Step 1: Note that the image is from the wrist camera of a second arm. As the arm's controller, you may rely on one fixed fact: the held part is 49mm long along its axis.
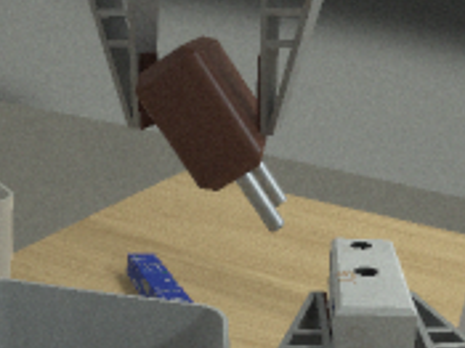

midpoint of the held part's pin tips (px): (279, 214)
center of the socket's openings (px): (363, 257)
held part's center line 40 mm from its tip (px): (191, 82)
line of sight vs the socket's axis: 70°
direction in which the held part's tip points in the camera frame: [0.53, 0.81, 0.26]
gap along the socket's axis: 7.5 mm
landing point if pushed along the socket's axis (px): (278, 242)

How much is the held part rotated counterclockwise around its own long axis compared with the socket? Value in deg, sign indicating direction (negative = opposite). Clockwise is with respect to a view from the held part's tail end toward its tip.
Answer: 0

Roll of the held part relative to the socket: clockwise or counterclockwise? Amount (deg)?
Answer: 0°

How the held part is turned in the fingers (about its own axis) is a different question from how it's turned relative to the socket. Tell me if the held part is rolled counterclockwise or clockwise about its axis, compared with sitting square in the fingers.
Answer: counterclockwise

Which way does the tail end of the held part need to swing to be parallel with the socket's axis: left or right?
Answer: right

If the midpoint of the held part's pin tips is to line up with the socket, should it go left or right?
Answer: right

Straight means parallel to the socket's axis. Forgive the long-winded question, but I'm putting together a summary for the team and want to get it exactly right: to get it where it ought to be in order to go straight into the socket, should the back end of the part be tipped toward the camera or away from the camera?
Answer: Away

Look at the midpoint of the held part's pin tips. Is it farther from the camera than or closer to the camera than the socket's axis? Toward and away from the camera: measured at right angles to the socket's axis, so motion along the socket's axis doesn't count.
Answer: farther

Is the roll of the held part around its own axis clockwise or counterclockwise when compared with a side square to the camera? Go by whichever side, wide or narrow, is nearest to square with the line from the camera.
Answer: clockwise
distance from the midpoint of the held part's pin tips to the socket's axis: 23.2 mm
